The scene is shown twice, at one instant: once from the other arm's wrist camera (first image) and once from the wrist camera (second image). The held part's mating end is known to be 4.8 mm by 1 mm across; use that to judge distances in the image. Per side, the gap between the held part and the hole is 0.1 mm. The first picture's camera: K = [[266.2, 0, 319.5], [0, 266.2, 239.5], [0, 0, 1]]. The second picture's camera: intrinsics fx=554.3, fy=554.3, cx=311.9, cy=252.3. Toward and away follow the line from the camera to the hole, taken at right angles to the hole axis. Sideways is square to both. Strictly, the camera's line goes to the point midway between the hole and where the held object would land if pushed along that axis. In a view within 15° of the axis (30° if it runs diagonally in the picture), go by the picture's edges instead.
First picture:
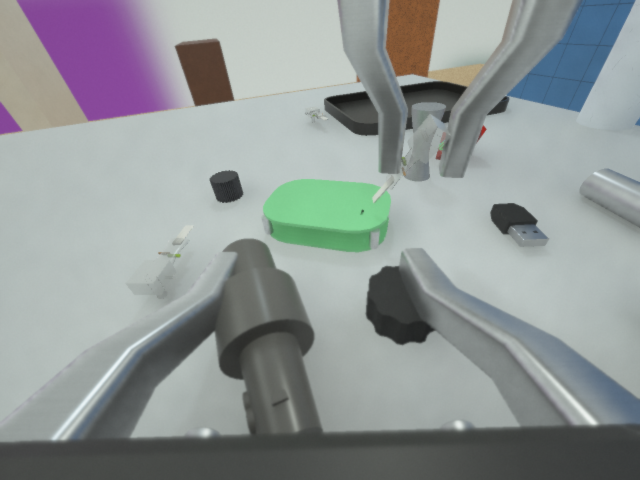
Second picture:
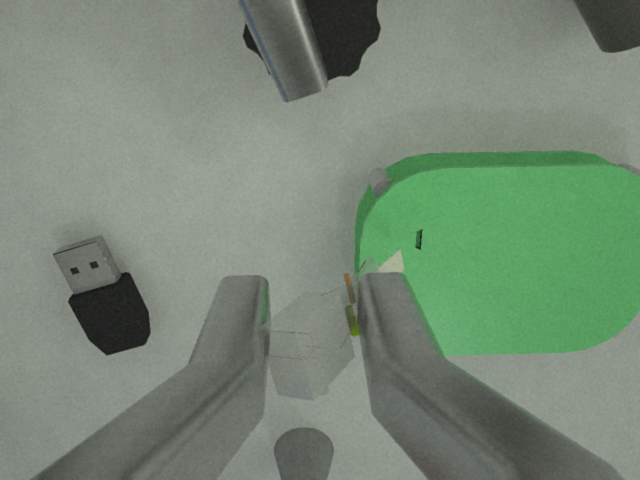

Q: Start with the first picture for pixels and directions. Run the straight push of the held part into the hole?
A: No. Swing the held part's rear end 33 degrees to the left and 3 degrees further from the camera, pivoting on its leading end. Roll it 15 degrees clockwise, as seen from its rear end. Shift the held part 5.4 mm to the left and 1.2 mm nearer to the camera. Then slide it straight in.
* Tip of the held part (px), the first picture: (373, 200)
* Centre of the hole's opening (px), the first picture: (362, 212)
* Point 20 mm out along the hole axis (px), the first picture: (363, 177)
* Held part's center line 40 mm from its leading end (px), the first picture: (431, 134)
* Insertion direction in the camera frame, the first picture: [0.07, 0.77, 0.64]
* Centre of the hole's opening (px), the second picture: (418, 239)
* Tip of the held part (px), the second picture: (400, 259)
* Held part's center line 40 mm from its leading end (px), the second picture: (302, 349)
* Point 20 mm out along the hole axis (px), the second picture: (438, 277)
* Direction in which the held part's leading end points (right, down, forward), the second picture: [0.53, -0.37, 0.76]
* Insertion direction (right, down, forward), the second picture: [-0.02, -0.40, 0.92]
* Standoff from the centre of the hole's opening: 6.5 mm
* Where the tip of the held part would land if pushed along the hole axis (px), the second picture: (395, 247)
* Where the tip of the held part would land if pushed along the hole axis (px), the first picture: (372, 211)
